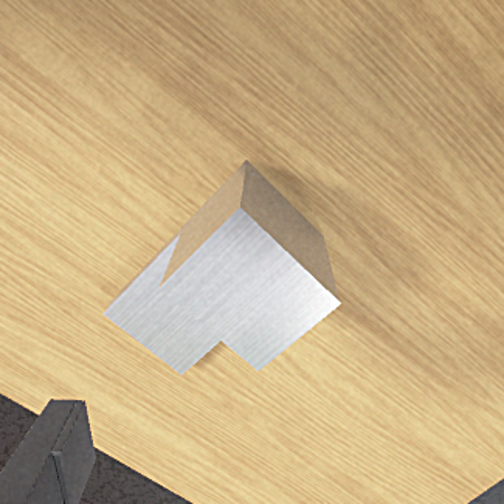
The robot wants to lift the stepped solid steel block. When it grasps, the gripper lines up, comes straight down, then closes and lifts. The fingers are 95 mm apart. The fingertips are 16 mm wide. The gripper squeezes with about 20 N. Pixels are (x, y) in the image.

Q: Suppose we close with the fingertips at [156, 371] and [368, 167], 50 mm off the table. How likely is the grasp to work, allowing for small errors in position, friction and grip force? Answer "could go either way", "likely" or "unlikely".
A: likely
